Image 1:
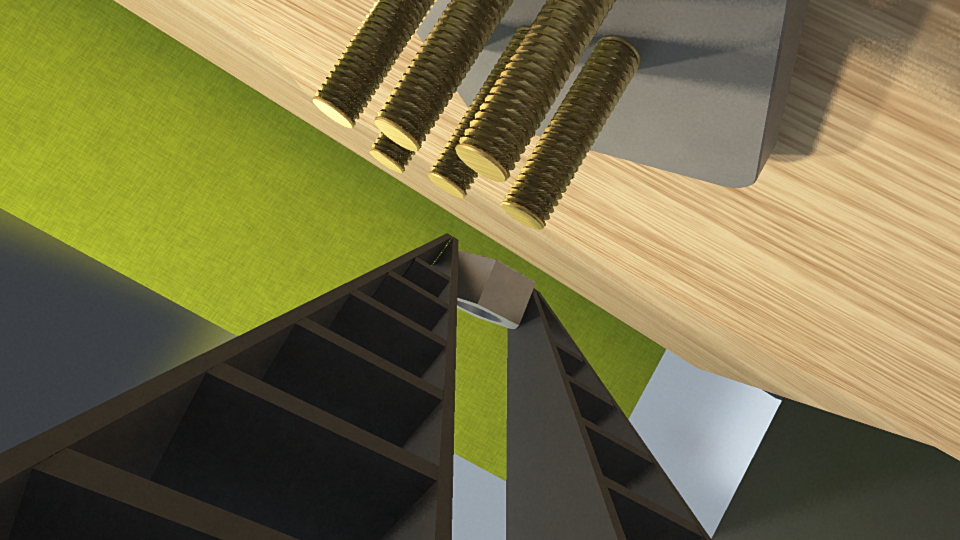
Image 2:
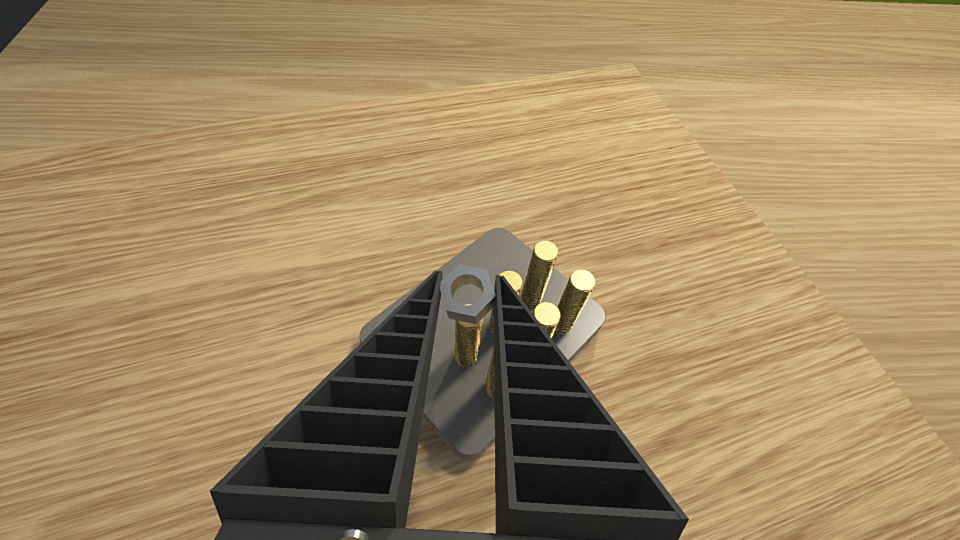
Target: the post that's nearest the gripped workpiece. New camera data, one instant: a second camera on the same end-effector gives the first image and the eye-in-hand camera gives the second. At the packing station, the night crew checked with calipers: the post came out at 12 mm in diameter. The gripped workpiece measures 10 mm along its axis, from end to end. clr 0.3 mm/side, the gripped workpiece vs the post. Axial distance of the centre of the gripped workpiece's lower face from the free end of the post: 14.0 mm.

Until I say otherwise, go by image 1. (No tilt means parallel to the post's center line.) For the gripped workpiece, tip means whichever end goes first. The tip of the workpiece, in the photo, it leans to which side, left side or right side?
left
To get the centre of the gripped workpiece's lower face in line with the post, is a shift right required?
no
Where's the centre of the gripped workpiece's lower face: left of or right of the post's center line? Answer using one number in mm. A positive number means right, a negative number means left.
0.9
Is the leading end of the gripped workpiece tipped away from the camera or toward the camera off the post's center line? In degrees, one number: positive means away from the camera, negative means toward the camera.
7
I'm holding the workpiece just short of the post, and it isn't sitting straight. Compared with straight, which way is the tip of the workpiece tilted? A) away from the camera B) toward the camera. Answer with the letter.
A
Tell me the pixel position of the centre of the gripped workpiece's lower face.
(493, 270)
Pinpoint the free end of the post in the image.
(521, 217)
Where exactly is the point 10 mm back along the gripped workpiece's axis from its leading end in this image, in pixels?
(477, 310)
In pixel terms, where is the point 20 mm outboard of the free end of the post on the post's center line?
(477, 290)
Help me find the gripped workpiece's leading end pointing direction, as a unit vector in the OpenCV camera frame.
[0.39, -0.90, 0.21]
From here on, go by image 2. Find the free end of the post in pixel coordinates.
(469, 315)
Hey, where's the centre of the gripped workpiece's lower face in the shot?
(468, 299)
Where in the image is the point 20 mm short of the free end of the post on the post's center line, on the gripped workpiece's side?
(471, 292)
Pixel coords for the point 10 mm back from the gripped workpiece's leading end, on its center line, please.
(466, 289)
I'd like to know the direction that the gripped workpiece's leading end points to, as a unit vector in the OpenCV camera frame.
[0.04, 0.41, 0.91]
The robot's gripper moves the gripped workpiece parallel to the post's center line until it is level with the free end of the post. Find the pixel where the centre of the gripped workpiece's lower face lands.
(467, 315)
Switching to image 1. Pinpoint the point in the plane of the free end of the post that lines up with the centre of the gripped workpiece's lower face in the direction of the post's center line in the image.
(524, 219)
